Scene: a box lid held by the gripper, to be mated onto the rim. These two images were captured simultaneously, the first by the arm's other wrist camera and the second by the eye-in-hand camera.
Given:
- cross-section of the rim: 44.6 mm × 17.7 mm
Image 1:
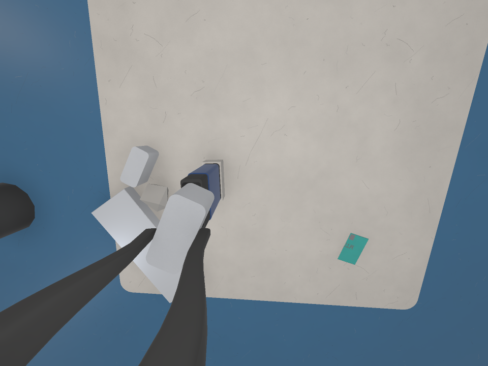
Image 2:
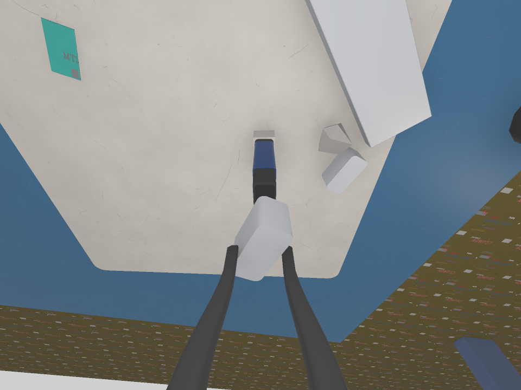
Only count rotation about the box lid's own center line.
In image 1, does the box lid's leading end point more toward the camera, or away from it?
away
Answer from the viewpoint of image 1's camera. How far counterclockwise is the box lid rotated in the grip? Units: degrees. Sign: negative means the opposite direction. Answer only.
-26
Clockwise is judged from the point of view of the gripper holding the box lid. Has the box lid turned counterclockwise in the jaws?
no
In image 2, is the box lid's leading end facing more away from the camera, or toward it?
away
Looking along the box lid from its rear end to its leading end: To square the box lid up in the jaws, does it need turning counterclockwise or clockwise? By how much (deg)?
counterclockwise, 26°
